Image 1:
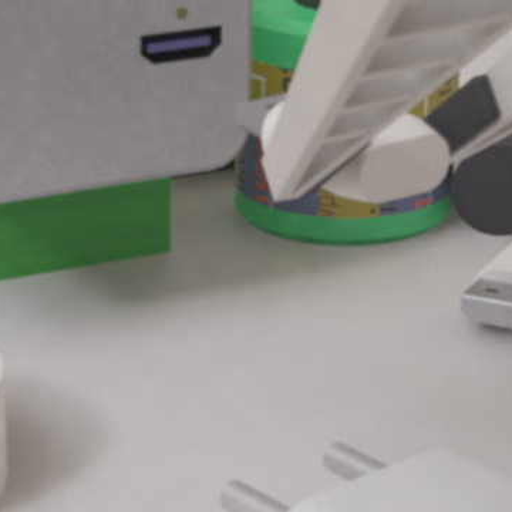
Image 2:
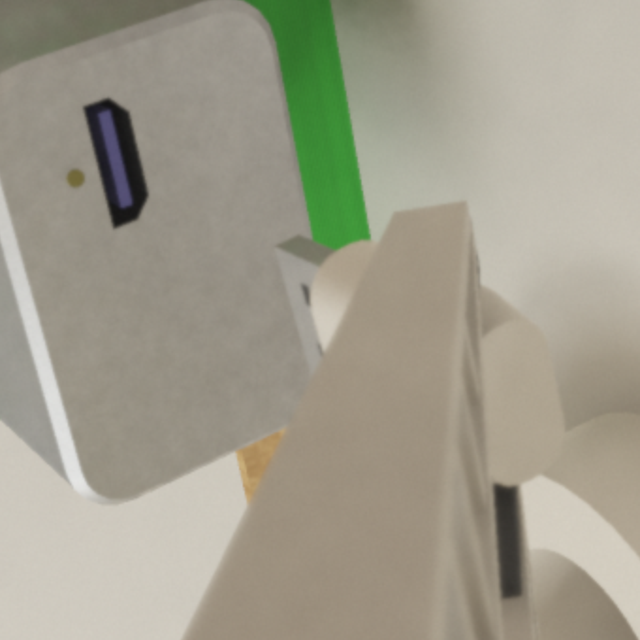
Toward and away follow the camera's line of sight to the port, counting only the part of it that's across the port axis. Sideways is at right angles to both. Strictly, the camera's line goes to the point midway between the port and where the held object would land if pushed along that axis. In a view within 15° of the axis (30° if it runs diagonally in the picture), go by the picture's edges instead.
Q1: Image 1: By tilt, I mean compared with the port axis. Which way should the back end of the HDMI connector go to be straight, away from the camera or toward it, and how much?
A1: Toward the camera, 3 degrees.

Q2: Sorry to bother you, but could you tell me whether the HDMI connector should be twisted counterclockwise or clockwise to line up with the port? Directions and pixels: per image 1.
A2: Clockwise

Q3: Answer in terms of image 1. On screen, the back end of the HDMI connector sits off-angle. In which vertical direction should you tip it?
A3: Down

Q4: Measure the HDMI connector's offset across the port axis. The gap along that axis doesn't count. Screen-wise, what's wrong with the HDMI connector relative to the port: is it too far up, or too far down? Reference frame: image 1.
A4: It's too far down on the screen.

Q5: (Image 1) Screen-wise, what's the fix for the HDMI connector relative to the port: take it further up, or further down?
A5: Take it further up on the screen.

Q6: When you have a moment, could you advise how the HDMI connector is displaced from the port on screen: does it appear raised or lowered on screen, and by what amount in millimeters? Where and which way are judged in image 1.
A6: Lowered, 1.9 mm

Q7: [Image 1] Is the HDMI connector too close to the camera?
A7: Yes.

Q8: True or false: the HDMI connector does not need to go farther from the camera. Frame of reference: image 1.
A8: False
